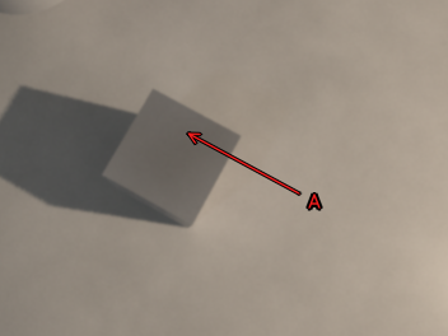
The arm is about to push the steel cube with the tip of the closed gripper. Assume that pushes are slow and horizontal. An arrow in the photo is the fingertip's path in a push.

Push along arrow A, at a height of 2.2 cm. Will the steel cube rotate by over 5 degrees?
Yes.
